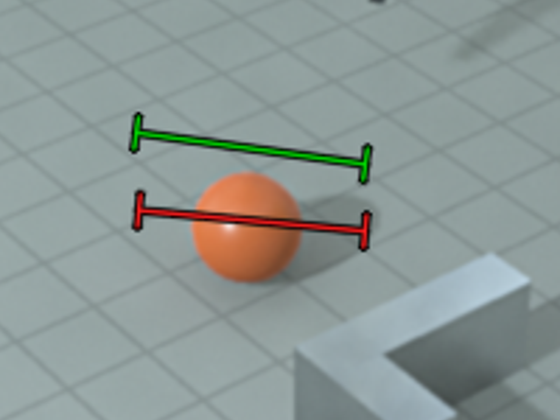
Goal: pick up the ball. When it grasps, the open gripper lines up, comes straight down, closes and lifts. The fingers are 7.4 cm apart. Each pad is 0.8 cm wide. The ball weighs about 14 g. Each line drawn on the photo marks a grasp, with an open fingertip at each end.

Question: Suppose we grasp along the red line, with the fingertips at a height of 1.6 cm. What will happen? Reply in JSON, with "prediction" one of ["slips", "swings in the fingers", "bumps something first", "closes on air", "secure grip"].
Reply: {"prediction": "secure grip"}
